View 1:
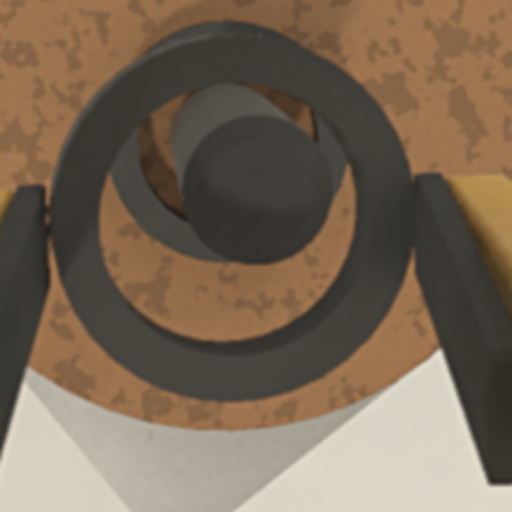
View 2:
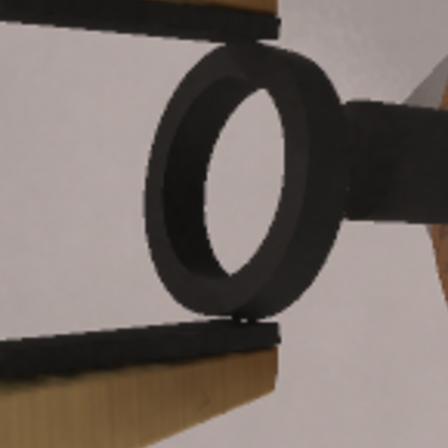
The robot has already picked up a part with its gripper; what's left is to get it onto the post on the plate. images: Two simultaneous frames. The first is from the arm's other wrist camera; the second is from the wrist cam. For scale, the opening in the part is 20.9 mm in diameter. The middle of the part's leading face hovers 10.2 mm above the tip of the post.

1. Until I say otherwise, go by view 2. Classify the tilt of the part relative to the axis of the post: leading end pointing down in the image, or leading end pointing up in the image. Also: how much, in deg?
Down, 5 degrees
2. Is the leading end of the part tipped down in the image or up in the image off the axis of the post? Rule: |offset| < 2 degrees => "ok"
Down
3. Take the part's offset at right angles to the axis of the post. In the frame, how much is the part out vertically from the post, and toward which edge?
3 mm, toward the bottom edge
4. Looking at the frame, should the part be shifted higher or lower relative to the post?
Higher
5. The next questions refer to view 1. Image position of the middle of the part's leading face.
(227, 210)
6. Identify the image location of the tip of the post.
(259, 193)
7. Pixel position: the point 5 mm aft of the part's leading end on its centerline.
(236, 219)
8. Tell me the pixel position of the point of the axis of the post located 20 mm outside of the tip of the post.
(280, 227)
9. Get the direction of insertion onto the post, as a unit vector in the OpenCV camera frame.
[-0.10, -0.06, 0.99]
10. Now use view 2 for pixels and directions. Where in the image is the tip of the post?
(340, 158)
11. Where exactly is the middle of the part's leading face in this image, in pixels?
(263, 184)
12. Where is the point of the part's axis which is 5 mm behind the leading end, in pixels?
(224, 177)
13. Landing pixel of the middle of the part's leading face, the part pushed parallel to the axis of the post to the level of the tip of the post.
(338, 189)
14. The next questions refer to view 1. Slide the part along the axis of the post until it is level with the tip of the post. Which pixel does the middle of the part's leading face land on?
(220, 194)
